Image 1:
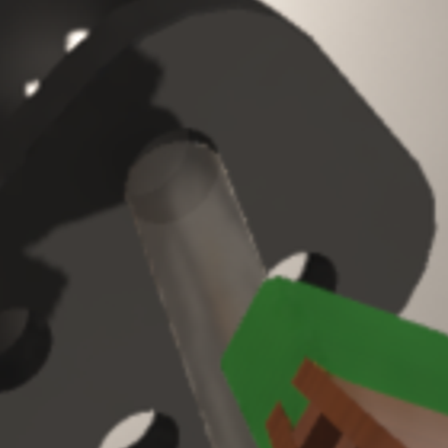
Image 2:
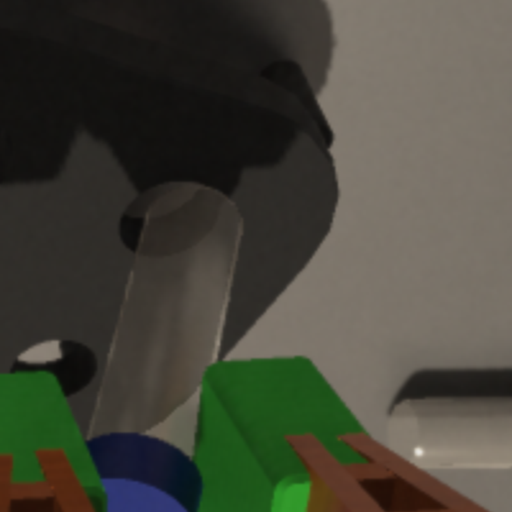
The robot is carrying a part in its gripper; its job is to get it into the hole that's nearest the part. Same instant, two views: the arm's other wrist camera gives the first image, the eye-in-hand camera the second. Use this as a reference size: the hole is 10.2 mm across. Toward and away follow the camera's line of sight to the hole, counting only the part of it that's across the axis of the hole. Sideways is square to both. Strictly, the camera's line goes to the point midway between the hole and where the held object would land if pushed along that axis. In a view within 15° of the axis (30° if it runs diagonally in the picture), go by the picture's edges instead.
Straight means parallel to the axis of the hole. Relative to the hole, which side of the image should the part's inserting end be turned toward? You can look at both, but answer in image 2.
Left
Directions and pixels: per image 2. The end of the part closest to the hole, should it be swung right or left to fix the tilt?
It should be swung left.
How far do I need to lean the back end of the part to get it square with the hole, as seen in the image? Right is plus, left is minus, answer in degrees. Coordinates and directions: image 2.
19°
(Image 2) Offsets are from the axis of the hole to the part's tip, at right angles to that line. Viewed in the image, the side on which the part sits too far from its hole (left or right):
Right
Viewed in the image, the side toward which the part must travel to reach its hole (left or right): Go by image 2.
Left
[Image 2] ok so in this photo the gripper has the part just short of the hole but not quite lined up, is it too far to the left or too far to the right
too far to the right
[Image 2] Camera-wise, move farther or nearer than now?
Farther
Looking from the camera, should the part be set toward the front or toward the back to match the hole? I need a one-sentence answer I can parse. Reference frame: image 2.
It should be set toward the back.
